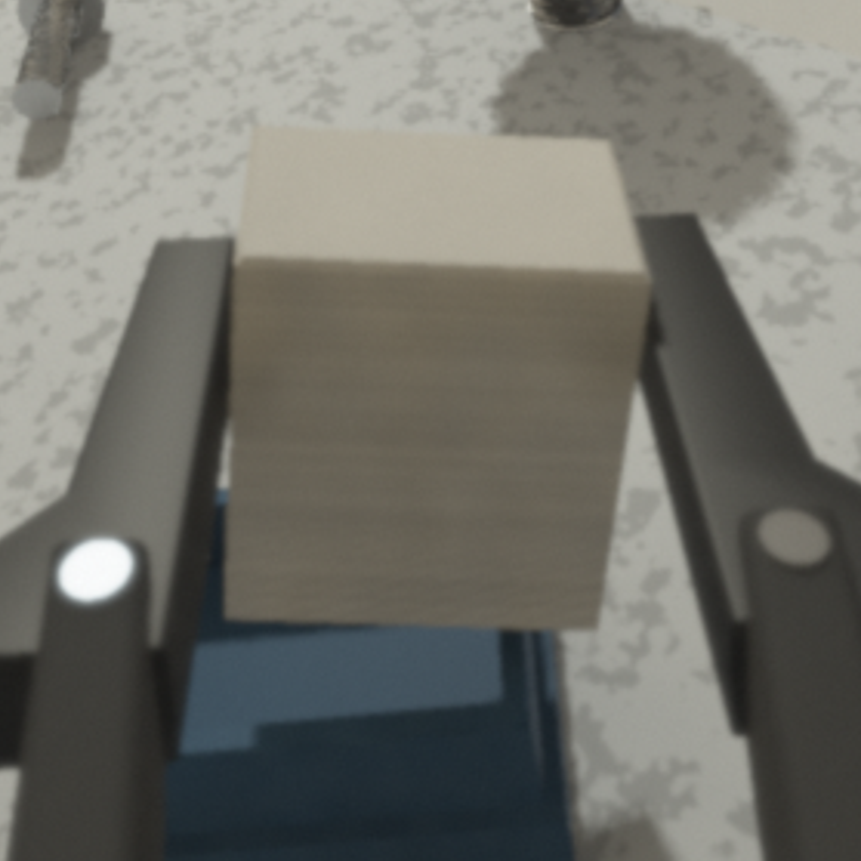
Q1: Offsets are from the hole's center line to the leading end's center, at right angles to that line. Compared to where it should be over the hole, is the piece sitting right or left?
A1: right
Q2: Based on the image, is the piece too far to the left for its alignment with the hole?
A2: No
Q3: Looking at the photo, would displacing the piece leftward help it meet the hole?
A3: Yes
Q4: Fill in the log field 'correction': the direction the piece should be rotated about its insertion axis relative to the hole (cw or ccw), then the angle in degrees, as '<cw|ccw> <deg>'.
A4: cw 2
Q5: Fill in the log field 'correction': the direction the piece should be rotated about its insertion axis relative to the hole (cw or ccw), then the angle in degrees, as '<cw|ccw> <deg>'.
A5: cw 2
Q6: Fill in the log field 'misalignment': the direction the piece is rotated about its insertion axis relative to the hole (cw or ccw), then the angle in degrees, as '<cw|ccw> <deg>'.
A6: ccw 2
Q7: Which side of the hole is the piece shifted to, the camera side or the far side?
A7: The camera side, 3.3 mm.
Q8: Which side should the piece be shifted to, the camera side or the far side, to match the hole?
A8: The far side, 3.3 mm.
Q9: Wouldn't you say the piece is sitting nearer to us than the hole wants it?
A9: Yes
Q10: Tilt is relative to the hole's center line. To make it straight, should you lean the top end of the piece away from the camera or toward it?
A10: away
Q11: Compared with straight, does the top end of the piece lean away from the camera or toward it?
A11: toward
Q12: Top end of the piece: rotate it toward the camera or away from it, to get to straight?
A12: Away
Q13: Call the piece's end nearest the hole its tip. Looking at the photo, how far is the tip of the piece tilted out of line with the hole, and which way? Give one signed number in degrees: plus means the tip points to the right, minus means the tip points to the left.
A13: -13°
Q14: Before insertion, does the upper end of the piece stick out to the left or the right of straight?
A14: right
